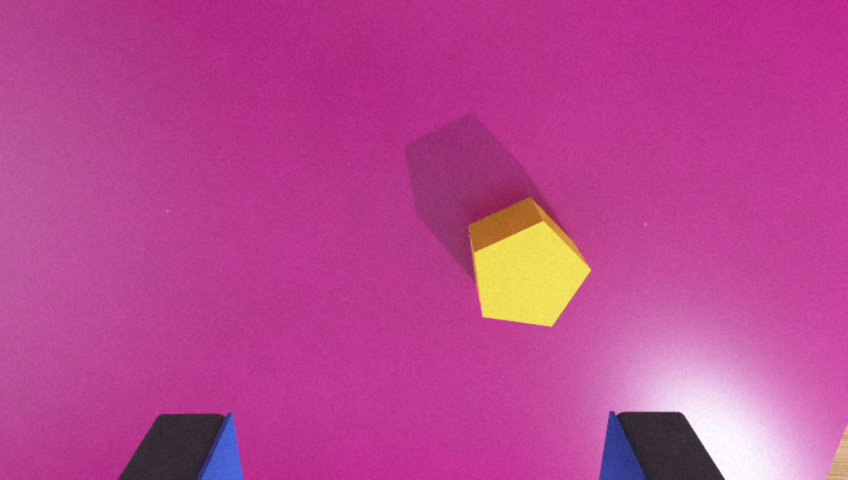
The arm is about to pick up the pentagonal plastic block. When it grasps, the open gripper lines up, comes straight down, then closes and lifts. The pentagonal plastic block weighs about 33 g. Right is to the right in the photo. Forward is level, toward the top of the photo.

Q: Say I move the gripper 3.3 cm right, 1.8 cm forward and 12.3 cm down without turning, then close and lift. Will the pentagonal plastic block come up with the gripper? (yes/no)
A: no

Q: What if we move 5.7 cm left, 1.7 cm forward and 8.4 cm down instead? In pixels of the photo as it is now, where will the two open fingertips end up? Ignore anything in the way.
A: [128, 217] and [349, 217]

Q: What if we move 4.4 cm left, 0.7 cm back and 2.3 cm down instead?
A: [82, 406] and [379, 405]

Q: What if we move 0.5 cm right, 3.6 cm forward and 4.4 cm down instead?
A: [297, 201] and [587, 200]

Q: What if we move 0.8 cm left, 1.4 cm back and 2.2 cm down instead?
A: [241, 434] and [535, 433]

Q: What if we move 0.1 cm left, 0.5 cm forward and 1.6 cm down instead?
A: [255, 381] and [578, 380]

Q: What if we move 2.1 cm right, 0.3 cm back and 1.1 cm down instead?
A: [356, 427] and [683, 425]
